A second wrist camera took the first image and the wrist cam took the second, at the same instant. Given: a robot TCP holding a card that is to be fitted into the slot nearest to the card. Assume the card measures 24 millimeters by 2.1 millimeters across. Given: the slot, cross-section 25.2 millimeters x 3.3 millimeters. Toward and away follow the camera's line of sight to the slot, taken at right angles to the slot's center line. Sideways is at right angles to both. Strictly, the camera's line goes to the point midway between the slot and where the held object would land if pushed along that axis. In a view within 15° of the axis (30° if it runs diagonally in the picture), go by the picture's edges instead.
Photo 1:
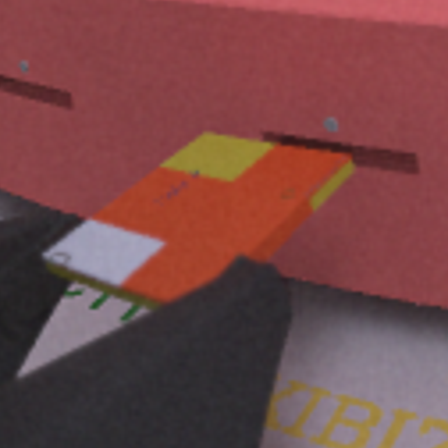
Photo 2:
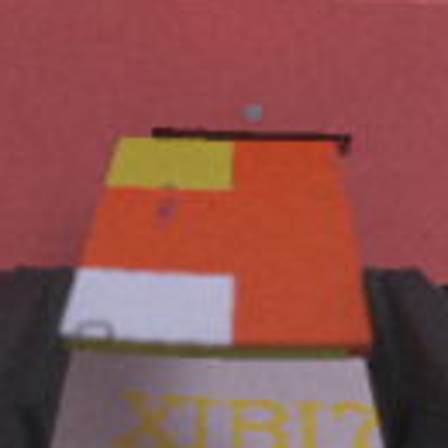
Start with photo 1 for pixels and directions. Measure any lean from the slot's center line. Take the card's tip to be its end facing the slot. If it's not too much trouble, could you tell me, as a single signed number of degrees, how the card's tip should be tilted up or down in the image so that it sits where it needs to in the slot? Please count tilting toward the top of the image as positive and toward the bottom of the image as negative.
+2°
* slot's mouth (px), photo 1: x=336, y=152
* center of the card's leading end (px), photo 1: x=275, y=150
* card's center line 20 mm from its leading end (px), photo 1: x=181, y=231
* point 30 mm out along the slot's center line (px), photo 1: x=218, y=278
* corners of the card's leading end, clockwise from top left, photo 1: x=206, y=131, x=351, y=153, x=355, y=169, x=210, y=146
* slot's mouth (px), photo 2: x=251, y=143
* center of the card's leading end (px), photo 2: x=227, y=148
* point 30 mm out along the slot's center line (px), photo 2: x=263, y=302
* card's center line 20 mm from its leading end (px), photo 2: x=220, y=258
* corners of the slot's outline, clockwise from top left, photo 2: x=150, y=127, x=351, y=133, x=348, y=156, x=150, y=149
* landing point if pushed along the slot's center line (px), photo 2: x=226, y=109
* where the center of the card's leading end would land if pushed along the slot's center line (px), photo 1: x=311, y=118
